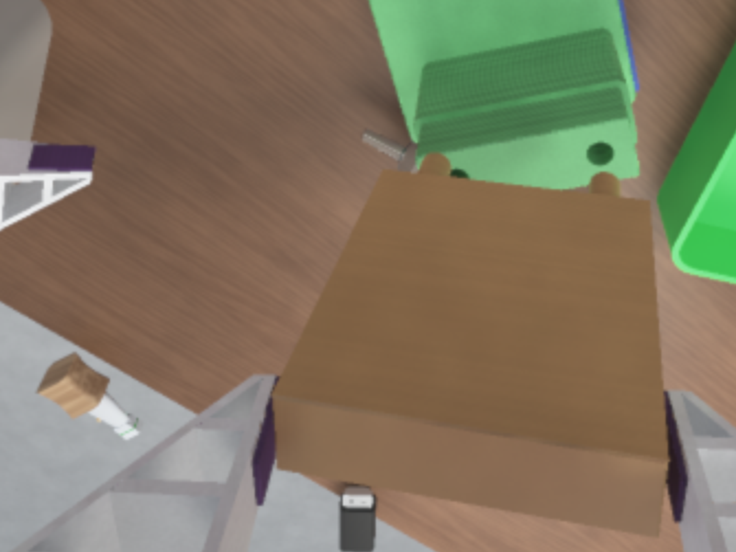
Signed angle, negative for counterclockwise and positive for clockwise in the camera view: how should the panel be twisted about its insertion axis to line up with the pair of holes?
-14°
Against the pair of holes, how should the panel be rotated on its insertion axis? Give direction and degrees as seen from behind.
Anticlockwise 14°
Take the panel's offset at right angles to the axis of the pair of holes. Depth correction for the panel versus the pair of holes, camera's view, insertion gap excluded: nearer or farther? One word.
farther
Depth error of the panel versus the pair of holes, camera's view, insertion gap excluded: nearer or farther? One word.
nearer
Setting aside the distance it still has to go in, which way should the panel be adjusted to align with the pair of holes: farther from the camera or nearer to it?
Farther
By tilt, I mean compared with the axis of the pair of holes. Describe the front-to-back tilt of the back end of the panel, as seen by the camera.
Leaning toward the camera
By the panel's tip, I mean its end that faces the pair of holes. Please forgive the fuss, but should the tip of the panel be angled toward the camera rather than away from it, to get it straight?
Yes
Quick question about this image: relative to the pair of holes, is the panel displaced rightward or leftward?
It's displaced leftward.
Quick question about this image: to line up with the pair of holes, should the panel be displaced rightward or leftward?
It should be displaced rightward.
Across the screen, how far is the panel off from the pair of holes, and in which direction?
2.1 mm to the left
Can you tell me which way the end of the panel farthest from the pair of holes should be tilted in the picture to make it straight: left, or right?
Right
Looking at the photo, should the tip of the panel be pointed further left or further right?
It should be pointed further left.
